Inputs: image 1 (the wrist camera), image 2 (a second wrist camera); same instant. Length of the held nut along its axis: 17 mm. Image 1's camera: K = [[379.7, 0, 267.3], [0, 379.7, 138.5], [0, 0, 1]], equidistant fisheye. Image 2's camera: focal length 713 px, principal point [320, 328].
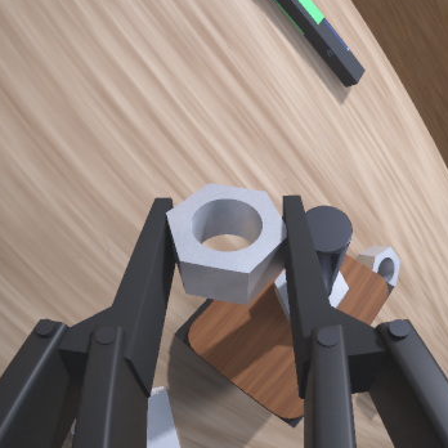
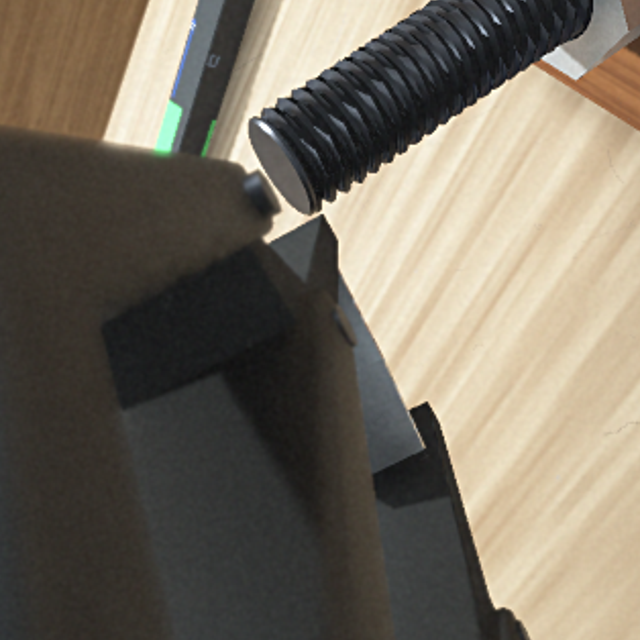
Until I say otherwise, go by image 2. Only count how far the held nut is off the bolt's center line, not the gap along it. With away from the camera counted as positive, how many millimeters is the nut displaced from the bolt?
-2.8 mm
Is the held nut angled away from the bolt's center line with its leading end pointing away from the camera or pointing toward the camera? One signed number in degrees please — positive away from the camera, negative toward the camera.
-13
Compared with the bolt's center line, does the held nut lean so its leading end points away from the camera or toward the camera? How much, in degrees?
Toward, 13°
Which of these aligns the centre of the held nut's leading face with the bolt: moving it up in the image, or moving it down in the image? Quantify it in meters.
Up, 0.0354 m
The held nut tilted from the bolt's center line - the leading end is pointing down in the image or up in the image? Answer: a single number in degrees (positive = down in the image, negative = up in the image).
9
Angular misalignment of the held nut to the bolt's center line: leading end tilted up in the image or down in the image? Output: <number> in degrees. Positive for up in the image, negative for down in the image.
-9
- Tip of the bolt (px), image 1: [325, 228]
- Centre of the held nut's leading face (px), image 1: [227, 258]
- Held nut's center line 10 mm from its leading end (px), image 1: [226, 239]
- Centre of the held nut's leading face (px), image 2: [378, 354]
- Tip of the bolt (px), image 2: [278, 169]
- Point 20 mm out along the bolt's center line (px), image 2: [181, 234]
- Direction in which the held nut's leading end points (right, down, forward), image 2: [0.90, -0.43, -0.03]
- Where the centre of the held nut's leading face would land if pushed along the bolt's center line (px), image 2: [400, 337]
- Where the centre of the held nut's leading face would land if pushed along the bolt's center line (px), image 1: [228, 264]
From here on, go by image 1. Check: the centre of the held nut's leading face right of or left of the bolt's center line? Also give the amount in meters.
Left, 0.0328 m
